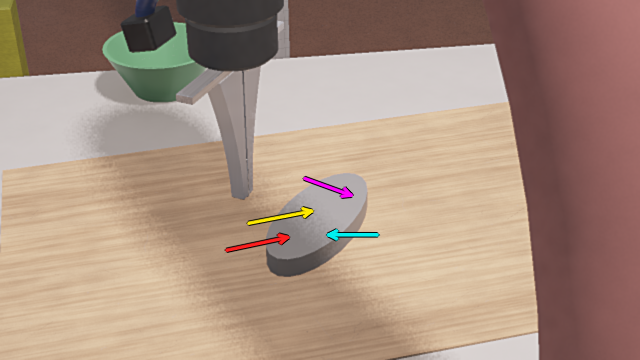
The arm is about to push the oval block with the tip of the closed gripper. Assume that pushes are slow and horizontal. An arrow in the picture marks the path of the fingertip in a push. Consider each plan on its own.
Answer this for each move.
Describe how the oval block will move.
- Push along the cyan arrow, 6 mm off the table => It slides, and turns clockwise by about 10° (seen from above).
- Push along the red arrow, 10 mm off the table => It slides, and turns counterclockwise by about 10° (seen from above).
